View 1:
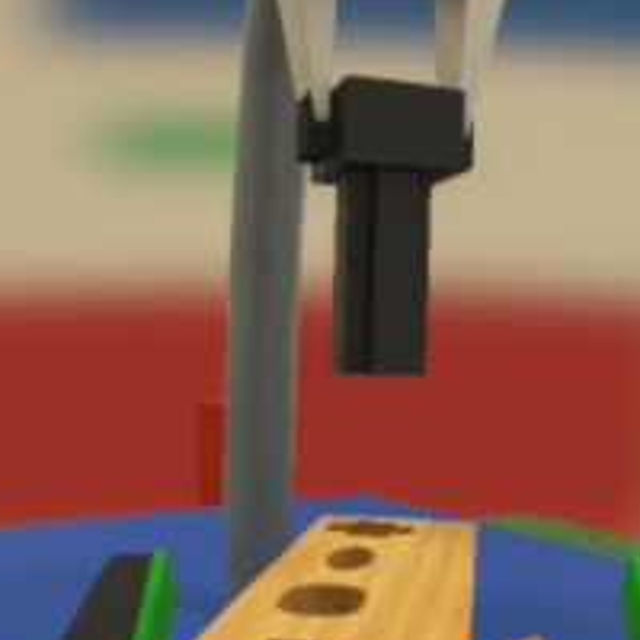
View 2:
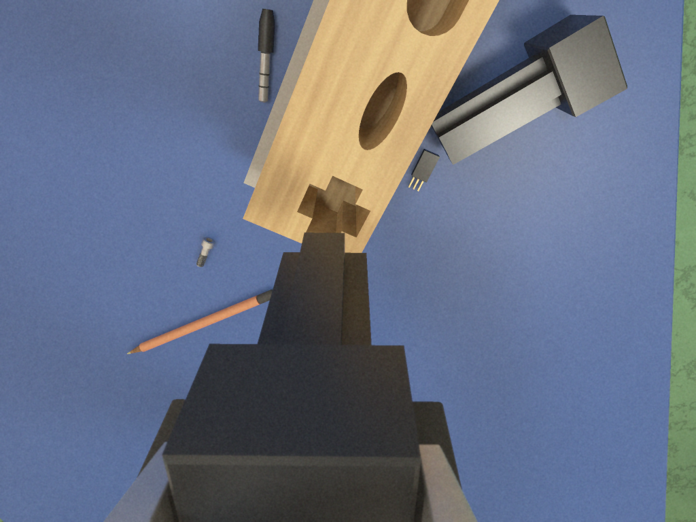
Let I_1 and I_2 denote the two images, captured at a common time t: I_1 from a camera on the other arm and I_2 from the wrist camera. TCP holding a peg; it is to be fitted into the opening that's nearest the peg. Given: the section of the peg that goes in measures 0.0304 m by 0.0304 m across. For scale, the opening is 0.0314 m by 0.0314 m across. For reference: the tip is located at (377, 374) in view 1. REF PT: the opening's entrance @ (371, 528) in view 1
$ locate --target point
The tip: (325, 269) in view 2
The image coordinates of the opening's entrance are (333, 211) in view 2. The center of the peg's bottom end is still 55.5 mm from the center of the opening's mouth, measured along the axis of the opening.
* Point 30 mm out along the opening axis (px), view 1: (373, 445)
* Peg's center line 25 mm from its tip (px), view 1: (379, 304)
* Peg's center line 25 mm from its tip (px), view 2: (321, 307)
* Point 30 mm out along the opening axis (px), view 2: (331, 238)
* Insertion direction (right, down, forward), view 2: [0.01, -0.47, 0.88]
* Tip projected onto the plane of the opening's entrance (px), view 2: (331, 213)
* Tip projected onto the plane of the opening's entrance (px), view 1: (373, 527)
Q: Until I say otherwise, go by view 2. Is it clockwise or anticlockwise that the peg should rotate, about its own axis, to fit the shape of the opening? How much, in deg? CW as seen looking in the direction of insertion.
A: Clockwise, 25°
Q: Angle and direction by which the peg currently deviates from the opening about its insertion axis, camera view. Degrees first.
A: 25° counterclockwise
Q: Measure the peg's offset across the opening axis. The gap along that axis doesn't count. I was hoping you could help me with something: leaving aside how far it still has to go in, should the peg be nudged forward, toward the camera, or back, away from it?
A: forward
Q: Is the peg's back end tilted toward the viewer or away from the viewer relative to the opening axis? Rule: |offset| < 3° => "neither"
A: neither
